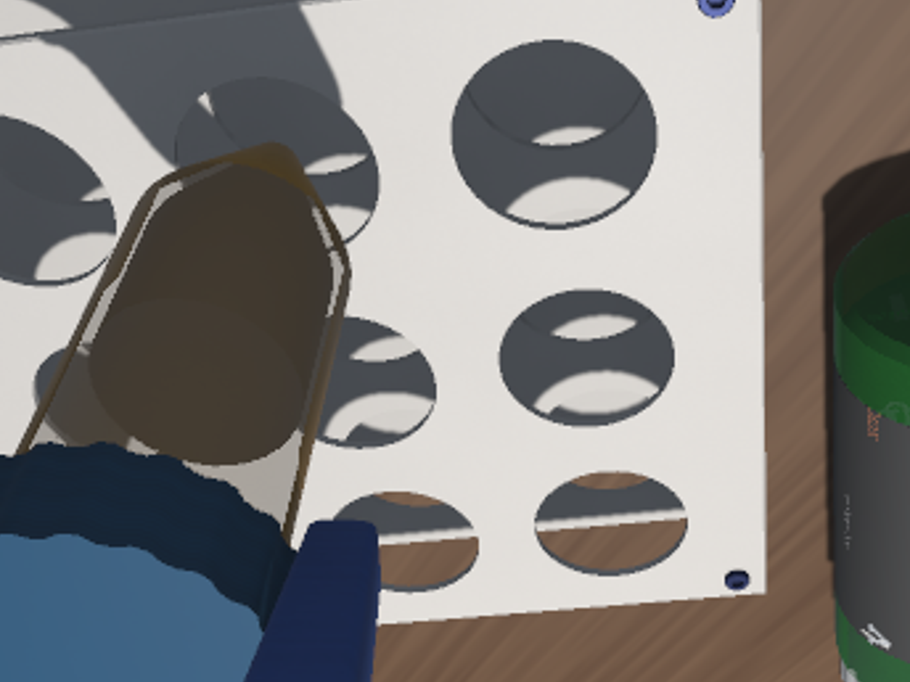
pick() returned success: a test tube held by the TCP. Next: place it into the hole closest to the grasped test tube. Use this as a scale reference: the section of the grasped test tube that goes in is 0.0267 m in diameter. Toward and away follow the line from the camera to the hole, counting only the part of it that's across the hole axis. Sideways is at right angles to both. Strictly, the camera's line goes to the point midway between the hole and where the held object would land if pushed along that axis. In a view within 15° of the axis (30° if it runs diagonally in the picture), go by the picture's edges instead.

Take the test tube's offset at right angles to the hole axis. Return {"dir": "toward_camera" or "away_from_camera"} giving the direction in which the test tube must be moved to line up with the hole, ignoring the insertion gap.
{"dir": "away_from_camera"}

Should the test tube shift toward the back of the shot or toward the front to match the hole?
Toward the back

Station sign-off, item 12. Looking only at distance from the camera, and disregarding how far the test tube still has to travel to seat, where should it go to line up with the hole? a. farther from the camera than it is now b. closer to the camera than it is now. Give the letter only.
a

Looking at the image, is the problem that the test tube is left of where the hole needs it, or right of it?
It's left of it.

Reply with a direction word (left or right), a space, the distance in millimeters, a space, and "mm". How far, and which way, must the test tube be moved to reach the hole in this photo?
right 0.6 mm

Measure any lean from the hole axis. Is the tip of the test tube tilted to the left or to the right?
The tip is tilted to the right.

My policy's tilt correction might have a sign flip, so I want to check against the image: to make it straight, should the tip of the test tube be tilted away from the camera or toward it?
The tip should be tilted toward the camera.

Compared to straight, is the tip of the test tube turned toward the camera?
No
